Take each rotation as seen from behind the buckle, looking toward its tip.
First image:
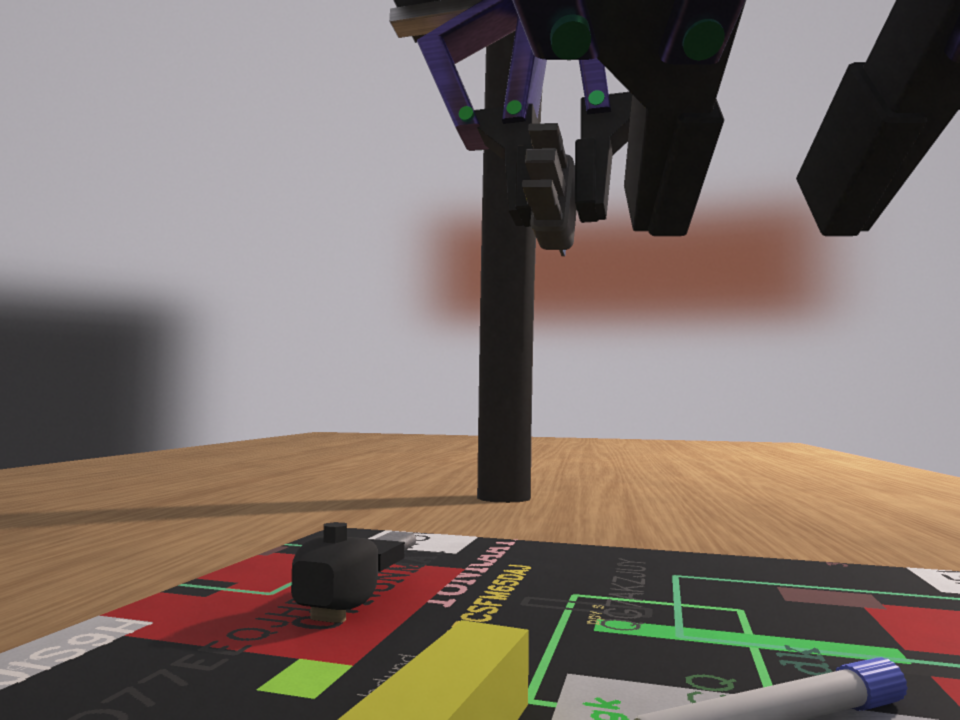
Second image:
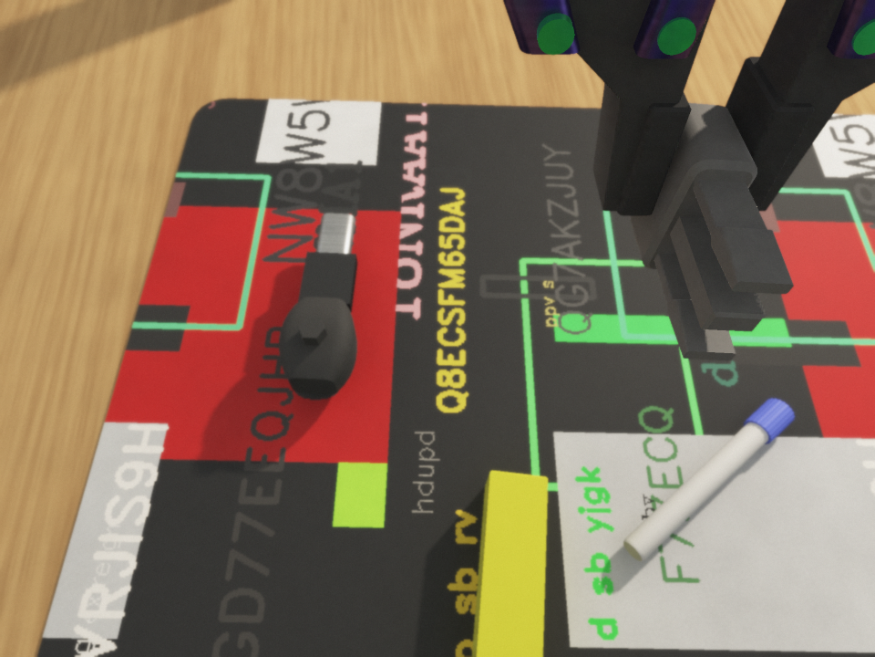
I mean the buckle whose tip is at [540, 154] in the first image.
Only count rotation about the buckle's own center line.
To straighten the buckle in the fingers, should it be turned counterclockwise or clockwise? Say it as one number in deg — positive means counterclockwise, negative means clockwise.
-5
